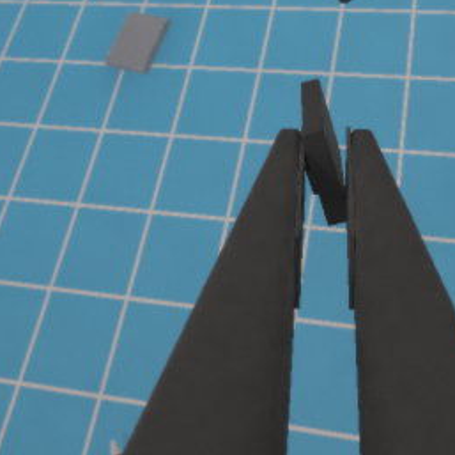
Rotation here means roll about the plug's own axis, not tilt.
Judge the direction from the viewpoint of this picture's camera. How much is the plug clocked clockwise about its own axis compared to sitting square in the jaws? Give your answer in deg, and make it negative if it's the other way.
-15

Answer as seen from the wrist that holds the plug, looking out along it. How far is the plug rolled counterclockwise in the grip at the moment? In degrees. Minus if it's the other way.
15

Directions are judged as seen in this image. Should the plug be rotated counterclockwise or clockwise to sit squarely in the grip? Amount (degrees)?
clockwise, 15 deg
